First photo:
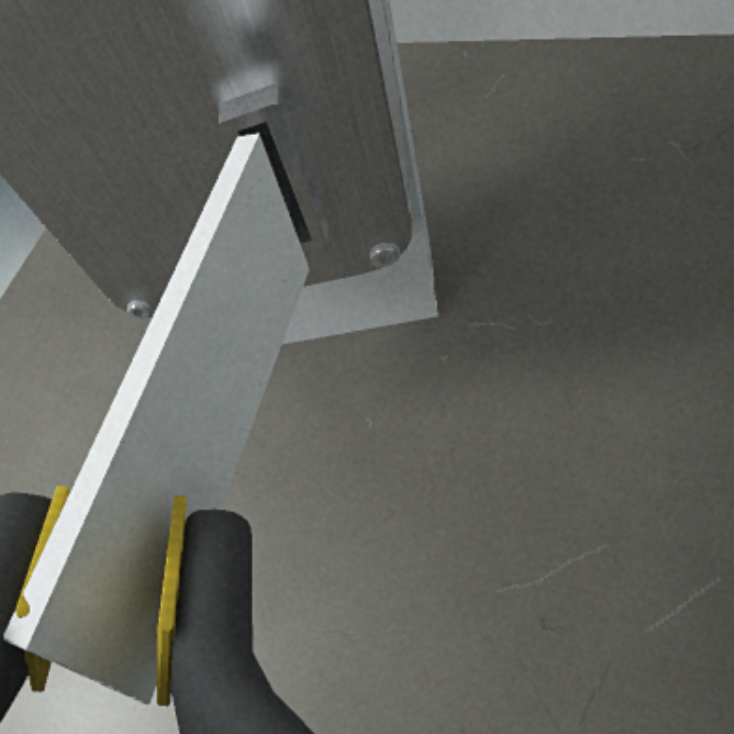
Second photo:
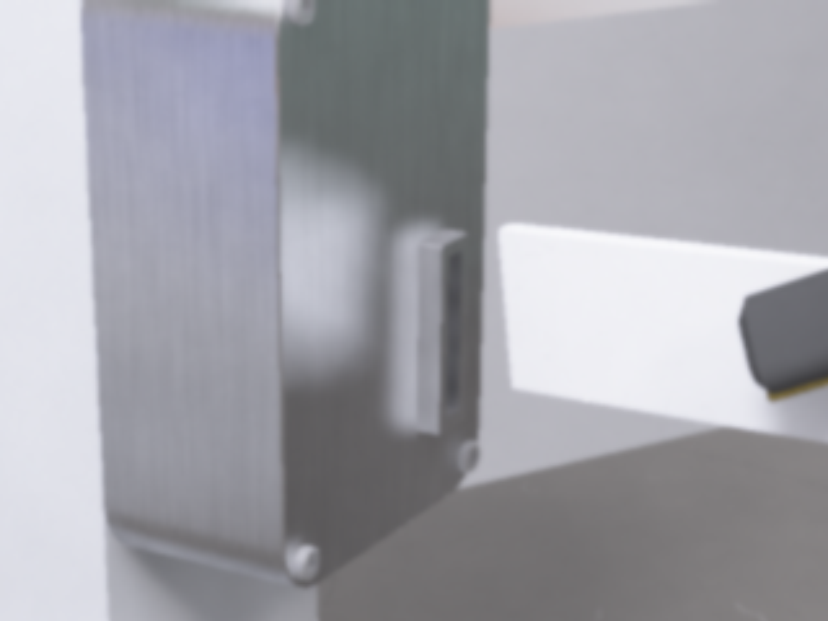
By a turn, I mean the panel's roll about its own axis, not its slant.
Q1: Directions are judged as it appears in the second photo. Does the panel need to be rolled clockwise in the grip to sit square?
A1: yes
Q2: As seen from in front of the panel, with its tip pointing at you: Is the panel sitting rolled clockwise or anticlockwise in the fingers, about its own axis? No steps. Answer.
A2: clockwise
